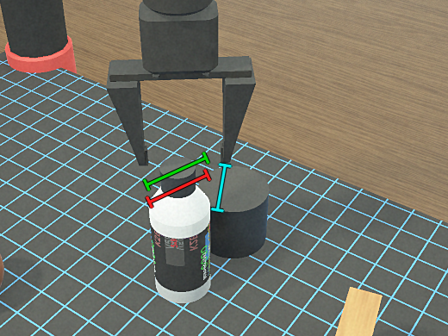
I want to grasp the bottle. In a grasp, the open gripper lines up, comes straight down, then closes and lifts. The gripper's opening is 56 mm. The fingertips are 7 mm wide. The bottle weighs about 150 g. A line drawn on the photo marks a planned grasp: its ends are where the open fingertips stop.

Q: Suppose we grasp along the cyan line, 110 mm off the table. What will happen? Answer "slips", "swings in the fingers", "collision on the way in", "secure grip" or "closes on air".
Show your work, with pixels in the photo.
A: Open fingertips: (217, 209) and (225, 165)
Way in: clear.
Between the pads: nothing. They close 16 mm to the side of it.
Answer: closes on air
